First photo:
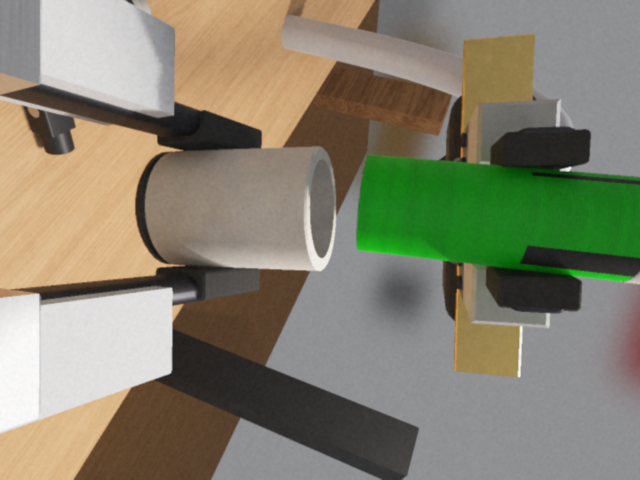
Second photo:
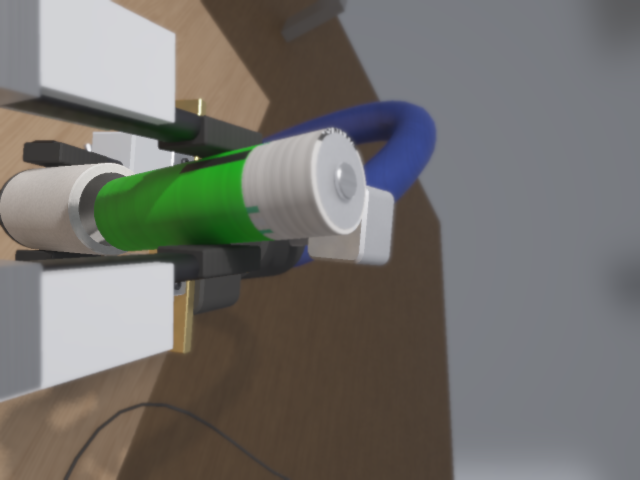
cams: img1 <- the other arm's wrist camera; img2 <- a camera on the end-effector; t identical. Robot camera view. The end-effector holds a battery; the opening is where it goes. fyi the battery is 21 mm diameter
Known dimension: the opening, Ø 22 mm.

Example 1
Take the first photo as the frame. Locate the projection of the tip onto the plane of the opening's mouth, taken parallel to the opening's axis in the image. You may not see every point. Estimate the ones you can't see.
(324, 202)

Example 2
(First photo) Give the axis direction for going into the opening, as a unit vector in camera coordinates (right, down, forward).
[-0.97, -0.02, 0.25]

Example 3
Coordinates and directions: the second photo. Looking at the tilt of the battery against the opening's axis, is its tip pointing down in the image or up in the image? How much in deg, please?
Down, 6°

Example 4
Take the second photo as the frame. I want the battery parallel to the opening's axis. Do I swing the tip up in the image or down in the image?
Up

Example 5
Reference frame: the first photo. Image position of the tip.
(362, 202)

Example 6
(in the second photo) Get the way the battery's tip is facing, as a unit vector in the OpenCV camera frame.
[-0.84, 0.06, 0.54]

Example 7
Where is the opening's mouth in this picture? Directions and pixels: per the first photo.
(323, 209)

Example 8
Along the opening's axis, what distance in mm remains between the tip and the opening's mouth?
9 mm

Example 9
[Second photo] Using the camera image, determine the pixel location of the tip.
(129, 214)

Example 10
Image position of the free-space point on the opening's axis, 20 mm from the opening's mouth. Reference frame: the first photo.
(415, 209)

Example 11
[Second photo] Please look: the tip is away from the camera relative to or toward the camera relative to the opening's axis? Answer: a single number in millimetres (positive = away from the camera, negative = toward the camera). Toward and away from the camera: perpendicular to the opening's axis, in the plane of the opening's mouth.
-2

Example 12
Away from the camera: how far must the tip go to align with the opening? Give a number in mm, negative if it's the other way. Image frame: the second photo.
2

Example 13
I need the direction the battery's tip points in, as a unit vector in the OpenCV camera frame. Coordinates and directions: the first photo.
[-0.98, -0.12, 0.17]

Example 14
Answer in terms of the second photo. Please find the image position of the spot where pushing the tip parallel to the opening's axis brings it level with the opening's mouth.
(110, 214)

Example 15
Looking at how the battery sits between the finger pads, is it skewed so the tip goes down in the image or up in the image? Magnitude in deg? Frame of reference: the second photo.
Down, 6°

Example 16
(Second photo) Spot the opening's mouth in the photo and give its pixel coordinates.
(114, 209)

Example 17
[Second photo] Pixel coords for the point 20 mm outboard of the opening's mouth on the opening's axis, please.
(161, 209)

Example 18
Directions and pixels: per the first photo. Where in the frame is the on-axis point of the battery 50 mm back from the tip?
(609, 227)

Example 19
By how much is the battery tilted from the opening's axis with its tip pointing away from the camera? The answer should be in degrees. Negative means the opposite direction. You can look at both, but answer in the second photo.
4

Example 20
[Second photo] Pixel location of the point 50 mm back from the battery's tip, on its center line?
(264, 193)

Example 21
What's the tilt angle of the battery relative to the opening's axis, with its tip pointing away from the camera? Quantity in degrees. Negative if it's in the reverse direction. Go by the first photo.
-4

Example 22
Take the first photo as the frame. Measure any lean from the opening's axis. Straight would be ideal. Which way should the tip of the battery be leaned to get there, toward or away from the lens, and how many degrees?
Away from the lens, 4°

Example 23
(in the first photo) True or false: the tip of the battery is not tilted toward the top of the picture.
False

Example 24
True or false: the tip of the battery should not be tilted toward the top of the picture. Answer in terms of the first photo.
True
